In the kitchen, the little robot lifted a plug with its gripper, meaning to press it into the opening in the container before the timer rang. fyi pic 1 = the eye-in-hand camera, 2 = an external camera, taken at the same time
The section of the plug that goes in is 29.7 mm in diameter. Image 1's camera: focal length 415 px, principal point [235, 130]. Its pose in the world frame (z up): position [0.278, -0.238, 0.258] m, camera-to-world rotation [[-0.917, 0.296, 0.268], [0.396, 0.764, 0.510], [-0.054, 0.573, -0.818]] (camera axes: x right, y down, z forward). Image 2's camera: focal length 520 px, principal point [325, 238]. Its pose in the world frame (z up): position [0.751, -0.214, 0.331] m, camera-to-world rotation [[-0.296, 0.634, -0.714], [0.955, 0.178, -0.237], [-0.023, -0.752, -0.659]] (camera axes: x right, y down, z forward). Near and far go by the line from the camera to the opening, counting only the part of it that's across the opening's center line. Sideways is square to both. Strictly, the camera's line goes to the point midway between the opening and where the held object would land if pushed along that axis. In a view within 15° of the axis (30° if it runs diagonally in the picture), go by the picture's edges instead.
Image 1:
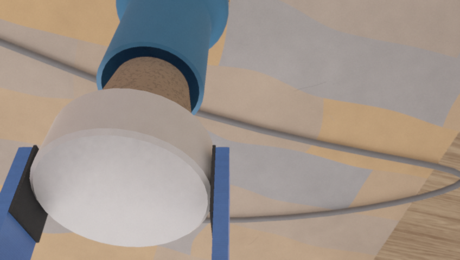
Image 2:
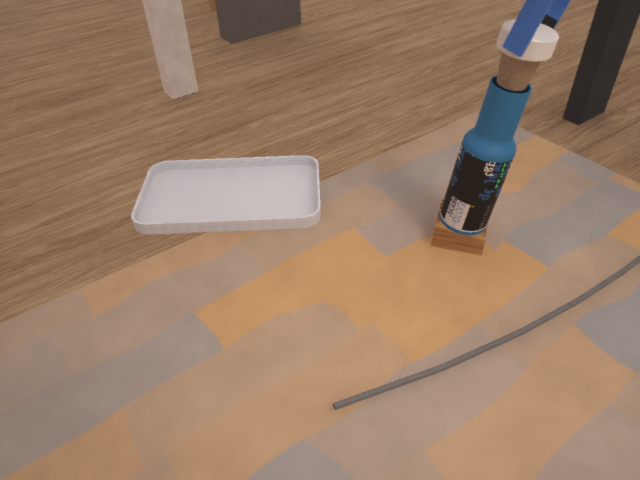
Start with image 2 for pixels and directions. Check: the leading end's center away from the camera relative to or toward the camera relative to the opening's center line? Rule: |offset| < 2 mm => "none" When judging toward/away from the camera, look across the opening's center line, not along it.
none

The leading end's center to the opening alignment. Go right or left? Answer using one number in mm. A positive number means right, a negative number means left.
-0.1
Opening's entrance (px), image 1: [150, 89]
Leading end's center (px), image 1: [151, 89]
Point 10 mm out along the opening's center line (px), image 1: [145, 109]
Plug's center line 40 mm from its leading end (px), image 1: [125, 188]
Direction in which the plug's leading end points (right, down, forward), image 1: [0.00, -0.66, 0.75]
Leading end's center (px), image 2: [511, 83]
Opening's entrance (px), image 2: [511, 84]
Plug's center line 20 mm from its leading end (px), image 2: [520, 59]
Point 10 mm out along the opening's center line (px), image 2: [515, 72]
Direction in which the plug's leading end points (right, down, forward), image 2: [-0.09, 0.73, 0.68]
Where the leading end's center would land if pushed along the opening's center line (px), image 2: [511, 84]
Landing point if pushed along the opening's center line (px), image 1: [151, 89]
